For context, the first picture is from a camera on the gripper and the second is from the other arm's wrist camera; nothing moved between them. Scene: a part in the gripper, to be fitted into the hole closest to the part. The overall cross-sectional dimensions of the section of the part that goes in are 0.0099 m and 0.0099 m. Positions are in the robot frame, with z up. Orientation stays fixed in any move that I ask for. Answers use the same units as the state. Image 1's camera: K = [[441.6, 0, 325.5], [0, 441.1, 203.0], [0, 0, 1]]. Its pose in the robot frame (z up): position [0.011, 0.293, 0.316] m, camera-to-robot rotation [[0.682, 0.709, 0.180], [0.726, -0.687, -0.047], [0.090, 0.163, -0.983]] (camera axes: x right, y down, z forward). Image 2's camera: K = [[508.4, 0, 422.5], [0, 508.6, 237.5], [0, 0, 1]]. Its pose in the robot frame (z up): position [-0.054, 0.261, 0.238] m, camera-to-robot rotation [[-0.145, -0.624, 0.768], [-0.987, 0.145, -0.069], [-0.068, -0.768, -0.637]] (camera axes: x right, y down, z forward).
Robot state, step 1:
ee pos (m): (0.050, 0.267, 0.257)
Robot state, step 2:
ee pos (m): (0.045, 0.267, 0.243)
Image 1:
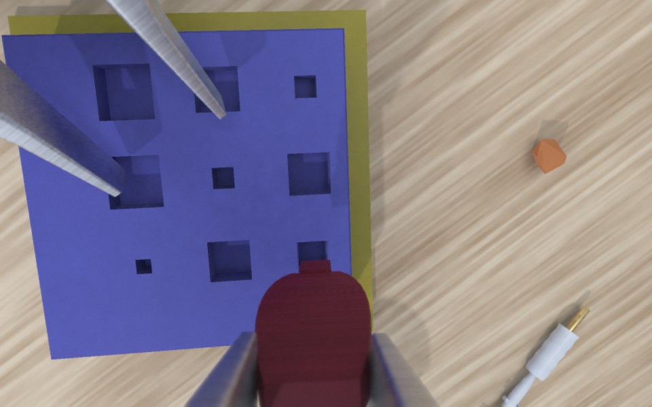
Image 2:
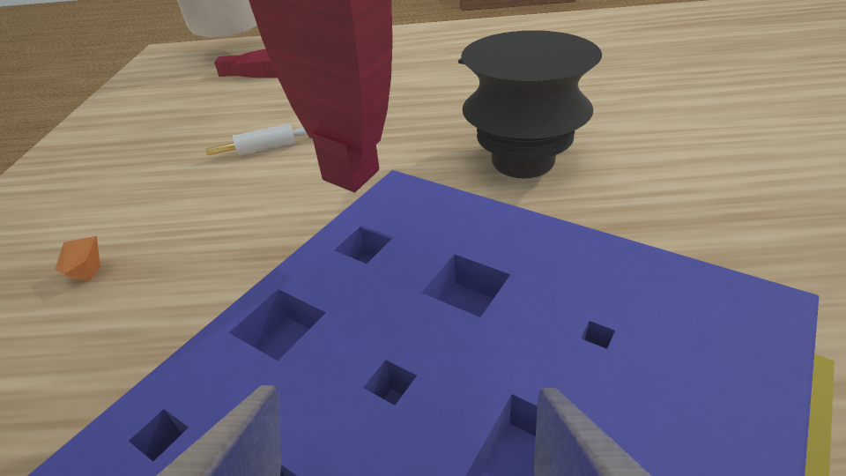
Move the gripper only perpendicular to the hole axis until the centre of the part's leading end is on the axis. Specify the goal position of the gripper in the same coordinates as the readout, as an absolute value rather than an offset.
(0.045, 0.267, 0.243)
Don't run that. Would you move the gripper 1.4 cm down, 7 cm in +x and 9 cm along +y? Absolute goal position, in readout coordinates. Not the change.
(0.115, 0.357, 0.229)
